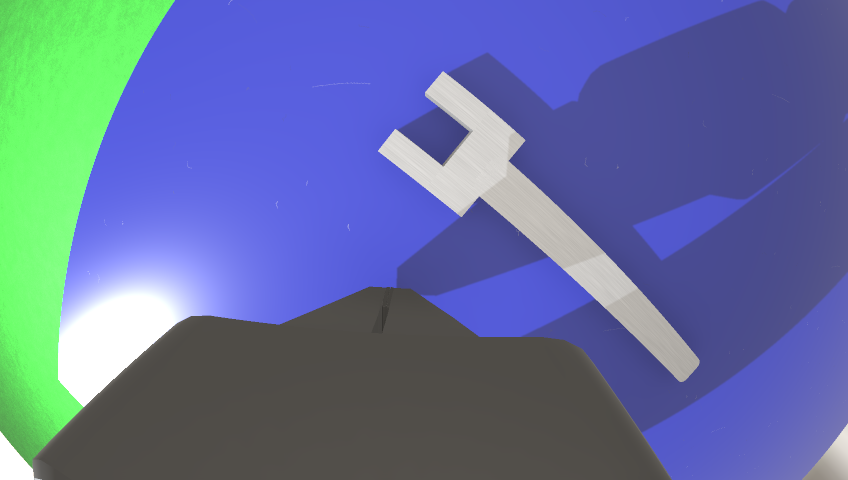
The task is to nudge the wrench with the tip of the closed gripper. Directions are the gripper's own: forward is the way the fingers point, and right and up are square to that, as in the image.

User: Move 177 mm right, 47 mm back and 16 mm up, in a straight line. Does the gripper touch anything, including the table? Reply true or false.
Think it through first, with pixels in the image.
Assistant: Path of the gripper's tip: (390, 299) to (791, 306)
Height above the table: 5 mm to 52 mm
Nothing is in the way.
Answer: false

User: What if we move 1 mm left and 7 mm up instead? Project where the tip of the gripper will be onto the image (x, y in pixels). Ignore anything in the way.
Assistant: (387, 284)
